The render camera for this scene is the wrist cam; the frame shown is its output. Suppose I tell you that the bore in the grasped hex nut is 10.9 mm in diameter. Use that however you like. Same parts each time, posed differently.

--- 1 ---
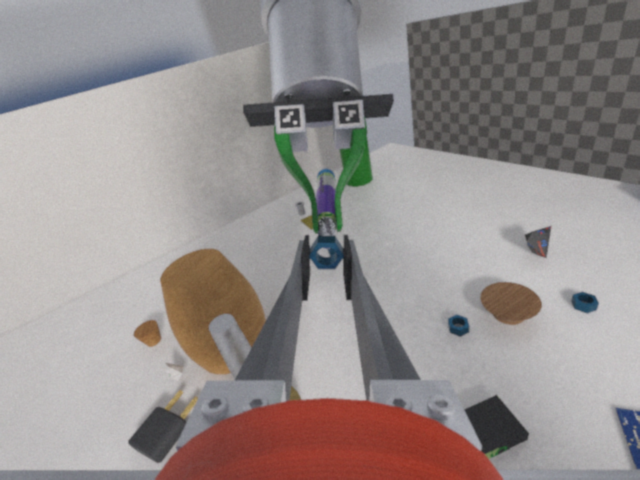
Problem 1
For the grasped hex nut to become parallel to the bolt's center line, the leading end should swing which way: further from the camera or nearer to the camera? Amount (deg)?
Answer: 0°
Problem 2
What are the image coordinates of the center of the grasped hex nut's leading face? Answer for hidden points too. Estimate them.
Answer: (326, 248)
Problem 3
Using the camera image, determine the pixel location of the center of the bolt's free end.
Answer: (326, 241)
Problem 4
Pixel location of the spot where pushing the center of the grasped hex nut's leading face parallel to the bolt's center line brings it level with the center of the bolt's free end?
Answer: (326, 242)
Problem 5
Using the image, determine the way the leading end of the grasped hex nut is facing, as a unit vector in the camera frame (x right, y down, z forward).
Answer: [0.01, -0.48, 0.88]

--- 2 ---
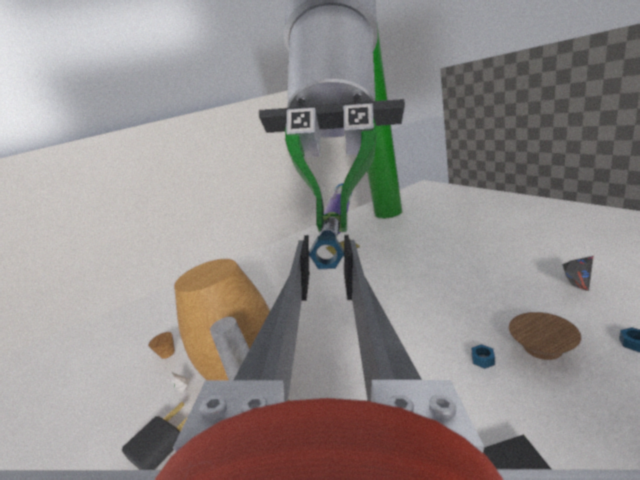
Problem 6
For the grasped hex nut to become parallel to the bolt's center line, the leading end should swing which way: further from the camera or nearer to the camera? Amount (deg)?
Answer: 4° nearer
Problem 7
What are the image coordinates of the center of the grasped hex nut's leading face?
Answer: (326, 249)
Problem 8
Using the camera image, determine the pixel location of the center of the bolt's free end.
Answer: (327, 237)
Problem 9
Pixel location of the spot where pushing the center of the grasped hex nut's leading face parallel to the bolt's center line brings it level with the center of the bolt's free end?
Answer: (326, 247)
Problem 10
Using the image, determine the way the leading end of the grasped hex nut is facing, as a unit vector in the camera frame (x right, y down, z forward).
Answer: [0.01, -0.32, 0.95]

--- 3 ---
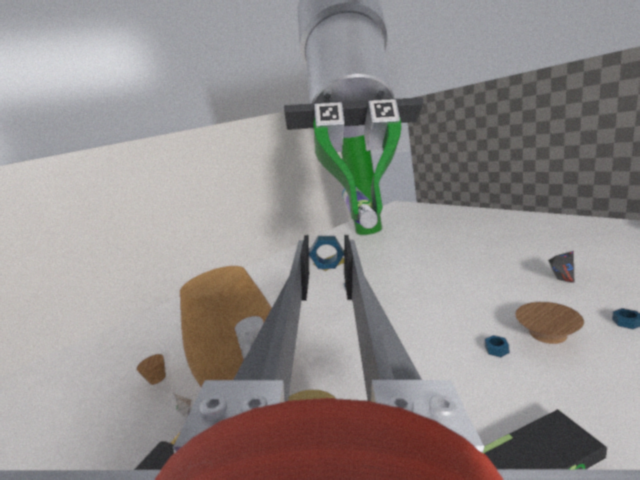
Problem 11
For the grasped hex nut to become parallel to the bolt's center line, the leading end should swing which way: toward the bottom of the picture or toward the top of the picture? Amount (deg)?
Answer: 4° down
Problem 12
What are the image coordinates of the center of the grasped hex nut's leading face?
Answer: (326, 249)
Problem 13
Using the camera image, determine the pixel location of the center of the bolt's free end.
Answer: (368, 219)
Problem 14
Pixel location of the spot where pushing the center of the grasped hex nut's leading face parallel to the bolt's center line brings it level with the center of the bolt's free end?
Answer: (326, 246)
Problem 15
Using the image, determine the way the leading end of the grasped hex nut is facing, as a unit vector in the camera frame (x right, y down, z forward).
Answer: [0.01, -0.32, 0.95]

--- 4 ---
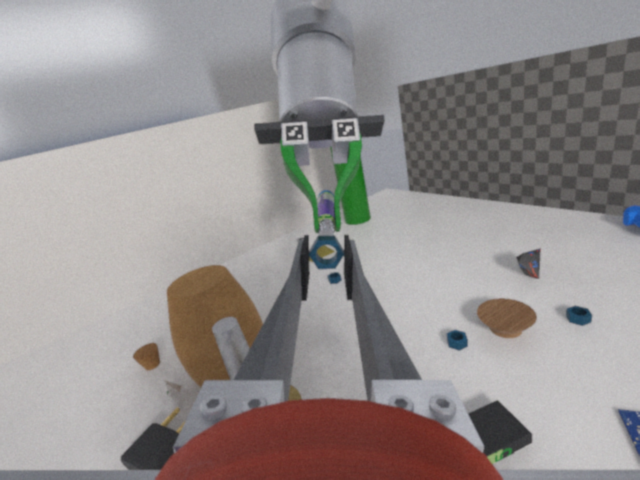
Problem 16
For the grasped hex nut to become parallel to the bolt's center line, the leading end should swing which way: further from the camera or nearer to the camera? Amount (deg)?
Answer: 0°
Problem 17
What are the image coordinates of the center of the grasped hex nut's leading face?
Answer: (326, 249)
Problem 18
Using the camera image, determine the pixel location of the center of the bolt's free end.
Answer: (326, 235)
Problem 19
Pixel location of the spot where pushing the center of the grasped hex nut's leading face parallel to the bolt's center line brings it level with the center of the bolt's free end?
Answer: (326, 235)
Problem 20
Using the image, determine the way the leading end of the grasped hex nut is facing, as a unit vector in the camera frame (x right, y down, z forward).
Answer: [0.01, -0.32, 0.95]

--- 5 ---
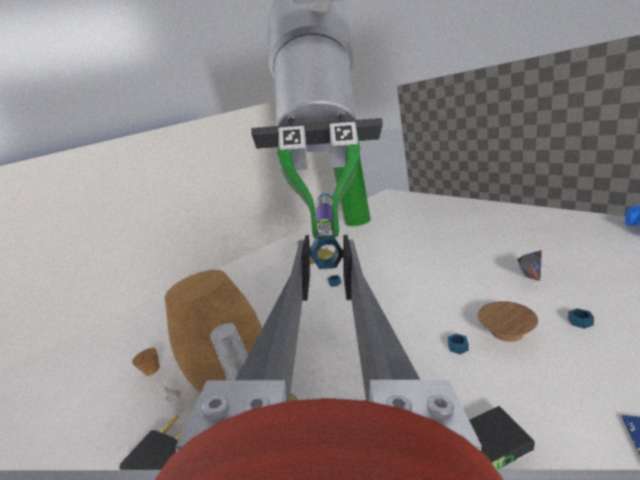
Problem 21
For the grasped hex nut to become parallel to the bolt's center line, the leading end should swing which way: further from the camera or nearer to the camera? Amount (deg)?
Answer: 1° nearer
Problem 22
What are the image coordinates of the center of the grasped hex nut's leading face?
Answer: (324, 249)
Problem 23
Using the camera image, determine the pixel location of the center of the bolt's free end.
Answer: (324, 241)
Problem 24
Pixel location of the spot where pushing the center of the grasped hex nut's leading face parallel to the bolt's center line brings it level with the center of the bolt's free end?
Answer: (325, 237)
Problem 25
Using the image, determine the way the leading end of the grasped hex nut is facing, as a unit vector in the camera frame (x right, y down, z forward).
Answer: [-0.17, -0.30, 0.94]

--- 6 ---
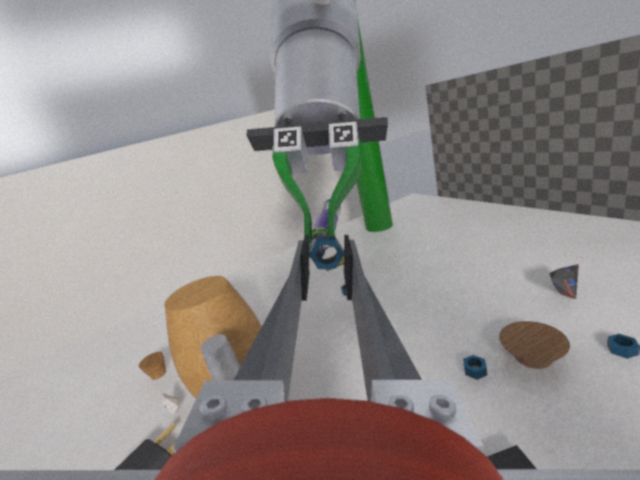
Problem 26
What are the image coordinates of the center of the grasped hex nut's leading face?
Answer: (326, 249)
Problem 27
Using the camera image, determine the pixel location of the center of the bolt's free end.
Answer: (315, 252)
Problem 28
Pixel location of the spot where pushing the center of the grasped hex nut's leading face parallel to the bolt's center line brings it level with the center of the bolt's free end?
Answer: (326, 248)
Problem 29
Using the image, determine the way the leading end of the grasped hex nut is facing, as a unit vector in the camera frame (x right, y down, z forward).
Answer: [0.01, -0.32, 0.95]

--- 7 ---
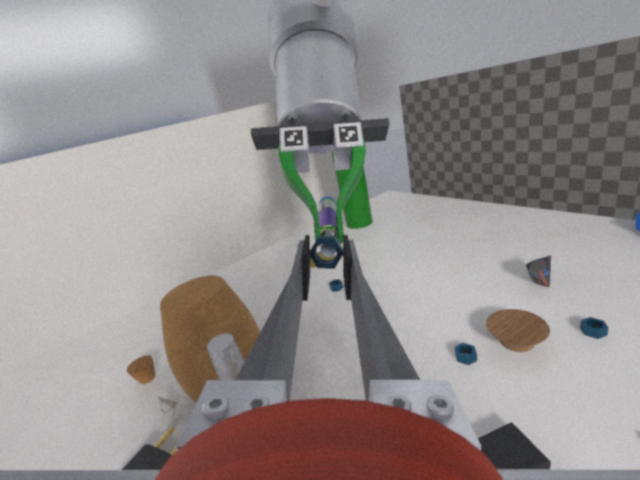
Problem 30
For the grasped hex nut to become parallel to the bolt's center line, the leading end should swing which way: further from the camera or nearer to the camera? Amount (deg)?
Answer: 8° nearer
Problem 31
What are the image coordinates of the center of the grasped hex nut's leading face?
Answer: (327, 250)
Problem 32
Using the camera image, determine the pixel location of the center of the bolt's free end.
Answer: (328, 249)
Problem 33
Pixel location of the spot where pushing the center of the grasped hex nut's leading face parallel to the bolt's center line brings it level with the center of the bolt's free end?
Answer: (327, 245)
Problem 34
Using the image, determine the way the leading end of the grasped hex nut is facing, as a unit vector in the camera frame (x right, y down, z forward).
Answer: [0.08, -0.19, 0.98]

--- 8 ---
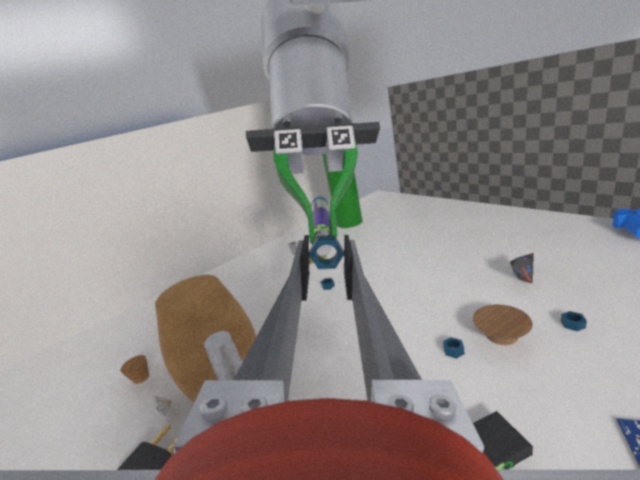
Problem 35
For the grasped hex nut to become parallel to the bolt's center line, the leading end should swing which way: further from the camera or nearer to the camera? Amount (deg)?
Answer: 0°
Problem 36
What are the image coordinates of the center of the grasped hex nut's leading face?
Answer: (326, 249)
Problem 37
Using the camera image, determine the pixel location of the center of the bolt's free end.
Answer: (322, 248)
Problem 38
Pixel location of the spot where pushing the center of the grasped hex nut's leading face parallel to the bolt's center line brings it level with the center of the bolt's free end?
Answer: (325, 240)
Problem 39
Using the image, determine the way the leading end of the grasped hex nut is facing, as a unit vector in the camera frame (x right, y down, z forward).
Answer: [0.01, -0.32, 0.95]
